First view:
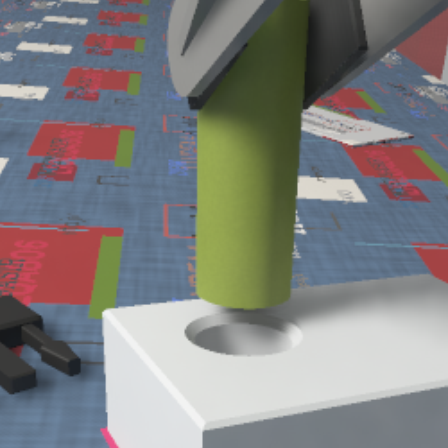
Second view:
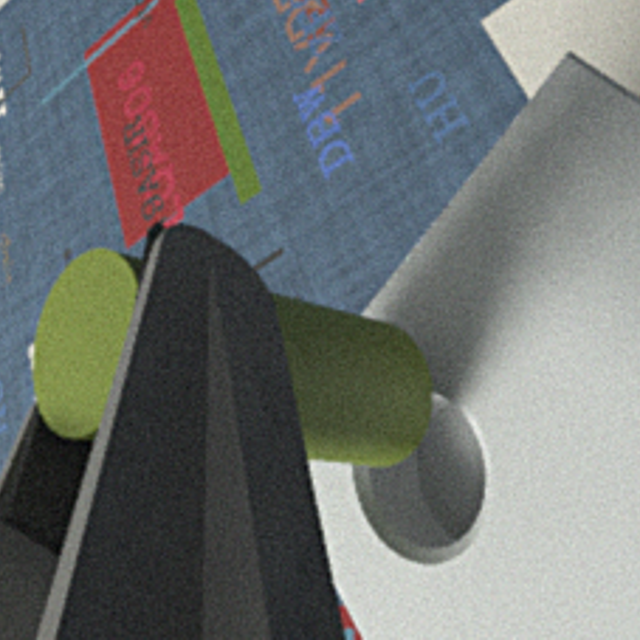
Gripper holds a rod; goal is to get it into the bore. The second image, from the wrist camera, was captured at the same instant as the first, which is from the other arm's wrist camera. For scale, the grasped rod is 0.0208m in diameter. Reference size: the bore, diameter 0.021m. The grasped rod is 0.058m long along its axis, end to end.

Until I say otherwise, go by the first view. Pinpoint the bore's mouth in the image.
x=243, y=332

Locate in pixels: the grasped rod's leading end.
x=243, y=292

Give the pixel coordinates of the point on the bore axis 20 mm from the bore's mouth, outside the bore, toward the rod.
x=247, y=239

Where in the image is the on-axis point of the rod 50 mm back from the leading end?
x=252, y=43

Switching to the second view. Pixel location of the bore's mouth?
x=417, y=465

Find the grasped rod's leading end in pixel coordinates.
x=375, y=390

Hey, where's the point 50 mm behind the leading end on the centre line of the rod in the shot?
x=136, y=347

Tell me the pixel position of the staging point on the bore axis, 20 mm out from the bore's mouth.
x=335, y=457

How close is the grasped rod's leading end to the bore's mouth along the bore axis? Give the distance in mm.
5 mm

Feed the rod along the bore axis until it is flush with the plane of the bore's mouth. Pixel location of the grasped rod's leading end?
x=395, y=394

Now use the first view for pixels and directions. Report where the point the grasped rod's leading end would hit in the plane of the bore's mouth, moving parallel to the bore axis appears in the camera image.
x=242, y=315

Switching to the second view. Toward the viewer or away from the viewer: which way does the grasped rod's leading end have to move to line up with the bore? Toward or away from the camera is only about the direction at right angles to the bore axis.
Toward

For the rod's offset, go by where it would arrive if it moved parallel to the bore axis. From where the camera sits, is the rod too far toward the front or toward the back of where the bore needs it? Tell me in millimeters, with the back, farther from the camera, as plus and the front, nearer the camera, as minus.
+4 mm
